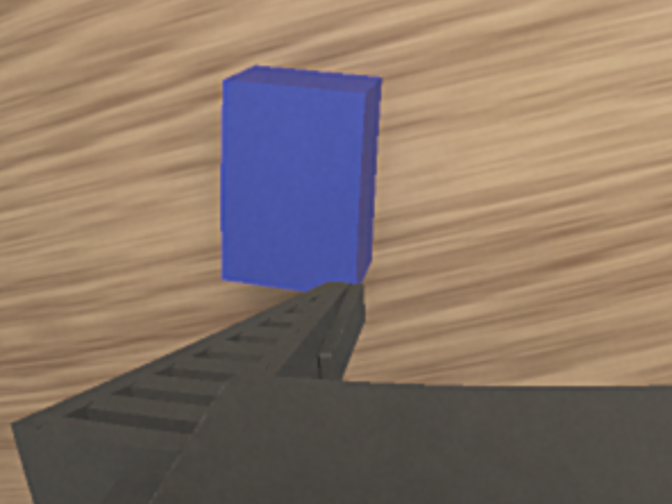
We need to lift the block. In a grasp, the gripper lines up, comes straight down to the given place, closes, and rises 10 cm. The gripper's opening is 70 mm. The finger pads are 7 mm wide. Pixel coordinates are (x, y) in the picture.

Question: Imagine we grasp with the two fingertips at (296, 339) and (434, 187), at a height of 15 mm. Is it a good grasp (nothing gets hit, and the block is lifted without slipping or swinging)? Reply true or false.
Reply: false
